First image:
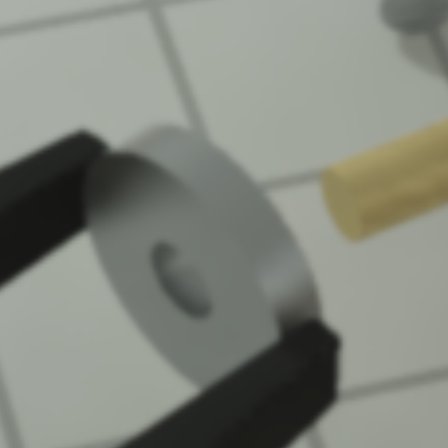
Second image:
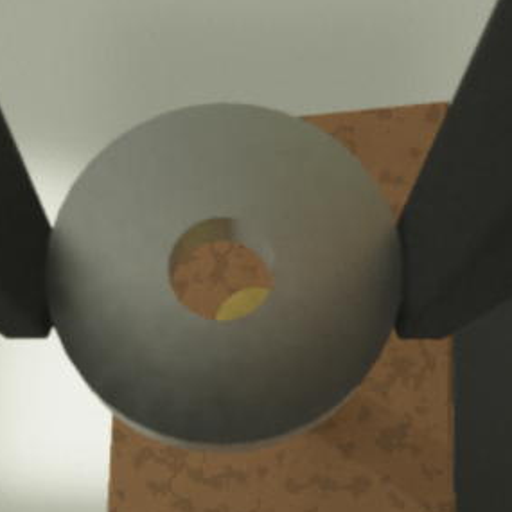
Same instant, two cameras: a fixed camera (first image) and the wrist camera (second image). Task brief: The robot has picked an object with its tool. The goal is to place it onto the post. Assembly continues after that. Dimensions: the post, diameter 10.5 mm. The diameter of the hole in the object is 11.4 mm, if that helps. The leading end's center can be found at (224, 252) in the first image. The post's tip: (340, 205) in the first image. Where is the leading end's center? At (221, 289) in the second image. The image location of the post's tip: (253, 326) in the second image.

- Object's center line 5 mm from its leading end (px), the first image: (195, 271)
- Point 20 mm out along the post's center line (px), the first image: (204, 260)
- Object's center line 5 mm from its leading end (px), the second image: (221, 275)
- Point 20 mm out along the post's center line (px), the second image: (216, 282)
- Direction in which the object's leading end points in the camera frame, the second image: [0.06, 0.18, 0.98]
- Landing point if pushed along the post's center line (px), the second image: (252, 326)
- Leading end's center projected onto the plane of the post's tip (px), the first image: (340, 204)

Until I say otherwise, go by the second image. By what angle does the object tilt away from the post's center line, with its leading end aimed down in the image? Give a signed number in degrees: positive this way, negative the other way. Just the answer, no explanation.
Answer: 0

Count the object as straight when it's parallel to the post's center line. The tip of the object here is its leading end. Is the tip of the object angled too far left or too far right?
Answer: Too far left

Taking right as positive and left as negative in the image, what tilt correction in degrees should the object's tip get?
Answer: 14°
